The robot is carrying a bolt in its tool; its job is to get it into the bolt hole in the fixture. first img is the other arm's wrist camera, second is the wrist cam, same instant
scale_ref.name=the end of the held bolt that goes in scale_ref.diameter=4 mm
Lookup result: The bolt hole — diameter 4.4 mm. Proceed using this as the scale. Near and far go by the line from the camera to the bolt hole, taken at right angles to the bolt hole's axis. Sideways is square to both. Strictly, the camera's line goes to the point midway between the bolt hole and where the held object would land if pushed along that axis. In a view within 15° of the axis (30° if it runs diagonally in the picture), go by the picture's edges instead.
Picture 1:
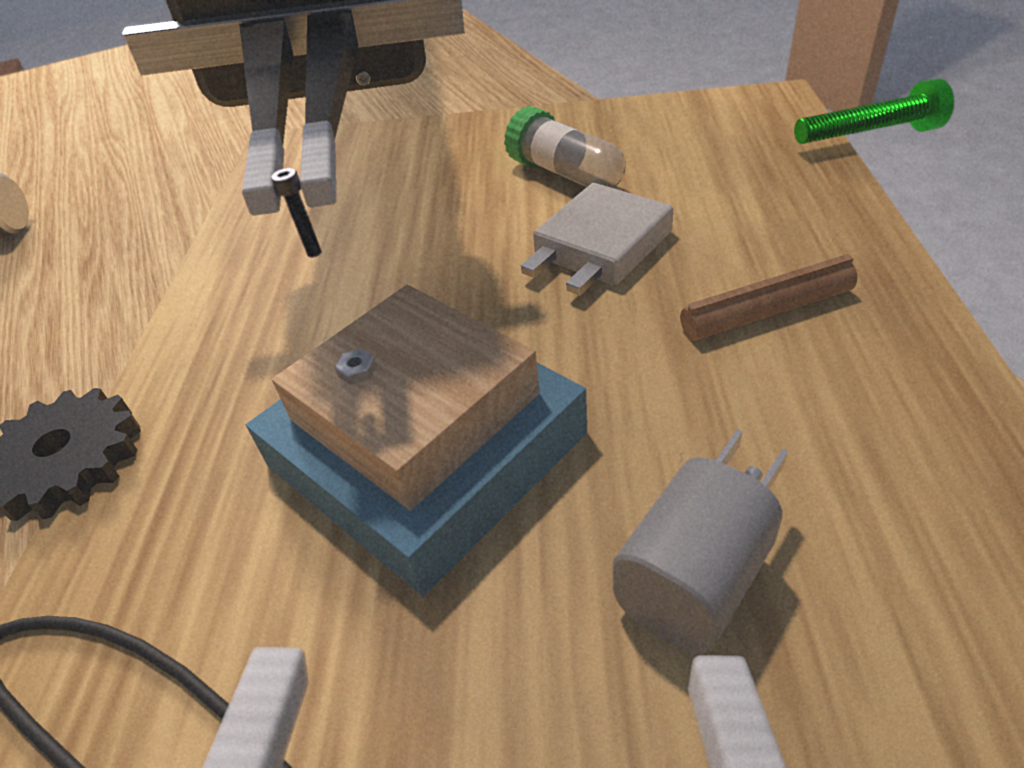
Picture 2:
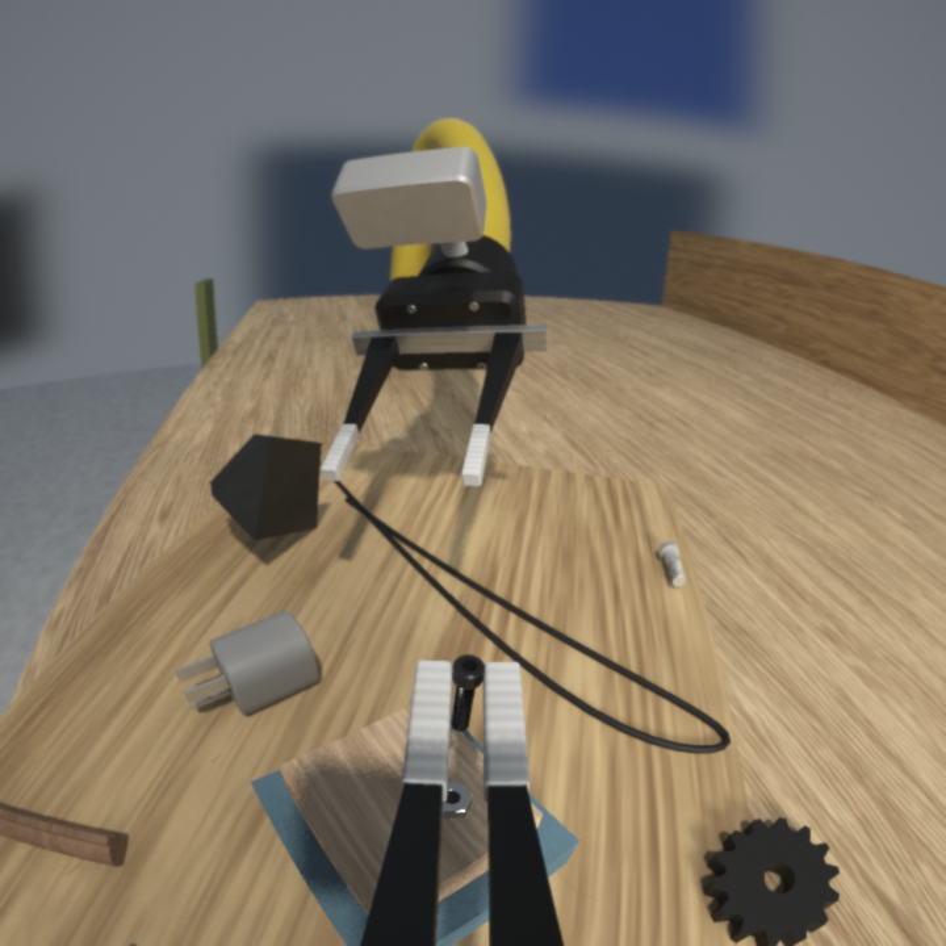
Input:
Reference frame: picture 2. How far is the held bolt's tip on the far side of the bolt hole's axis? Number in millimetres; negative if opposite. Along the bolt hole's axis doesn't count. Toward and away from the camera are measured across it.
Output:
-0.7
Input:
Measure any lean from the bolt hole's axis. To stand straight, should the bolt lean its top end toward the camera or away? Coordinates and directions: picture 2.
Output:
away
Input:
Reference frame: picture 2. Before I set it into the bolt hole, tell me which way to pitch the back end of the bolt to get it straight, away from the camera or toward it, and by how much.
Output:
Away from the camera by 3°
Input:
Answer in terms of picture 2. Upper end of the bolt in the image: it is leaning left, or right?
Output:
right
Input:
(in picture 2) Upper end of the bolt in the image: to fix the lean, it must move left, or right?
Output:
left
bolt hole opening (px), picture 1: (354, 361)
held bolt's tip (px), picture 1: (314, 253)
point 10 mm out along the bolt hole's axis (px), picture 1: (345, 335)
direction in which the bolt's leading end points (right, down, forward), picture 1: [0.15, 0.73, 0.67]
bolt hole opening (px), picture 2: (452, 796)
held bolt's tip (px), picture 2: (459, 724)
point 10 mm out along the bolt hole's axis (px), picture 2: (453, 779)
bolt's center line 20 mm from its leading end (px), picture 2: (468, 670)
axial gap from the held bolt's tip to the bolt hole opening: 36.8 mm
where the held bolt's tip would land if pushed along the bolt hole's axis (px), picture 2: (454, 799)
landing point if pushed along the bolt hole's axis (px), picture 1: (351, 360)
